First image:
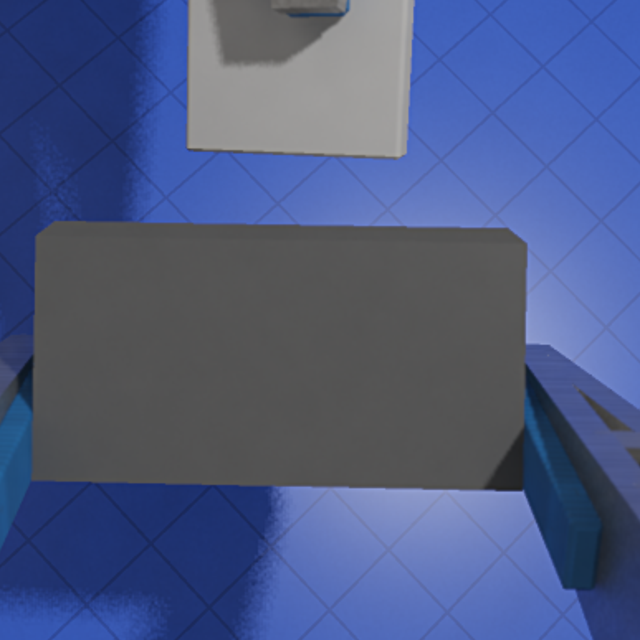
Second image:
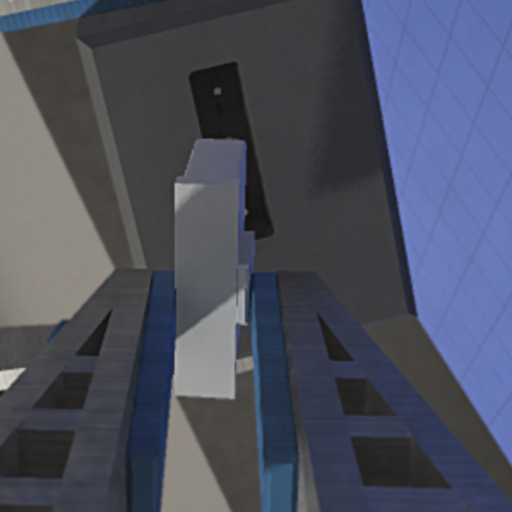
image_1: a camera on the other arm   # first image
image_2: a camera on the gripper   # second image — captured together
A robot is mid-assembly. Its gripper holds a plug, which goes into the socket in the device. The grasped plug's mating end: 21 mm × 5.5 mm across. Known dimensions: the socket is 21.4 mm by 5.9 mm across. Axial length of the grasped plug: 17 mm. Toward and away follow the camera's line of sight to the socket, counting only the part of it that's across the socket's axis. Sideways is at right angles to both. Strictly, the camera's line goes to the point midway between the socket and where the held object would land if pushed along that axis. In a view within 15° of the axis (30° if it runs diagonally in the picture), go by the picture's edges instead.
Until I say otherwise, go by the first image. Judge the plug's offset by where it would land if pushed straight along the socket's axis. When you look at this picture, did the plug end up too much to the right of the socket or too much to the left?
right

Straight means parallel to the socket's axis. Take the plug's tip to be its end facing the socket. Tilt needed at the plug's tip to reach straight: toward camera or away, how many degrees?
Toward, 10.8°

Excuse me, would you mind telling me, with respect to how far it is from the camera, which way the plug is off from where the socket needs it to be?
Too near the camera

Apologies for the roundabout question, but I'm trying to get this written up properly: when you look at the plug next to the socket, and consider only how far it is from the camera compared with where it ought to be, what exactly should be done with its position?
Move it farther from the camera
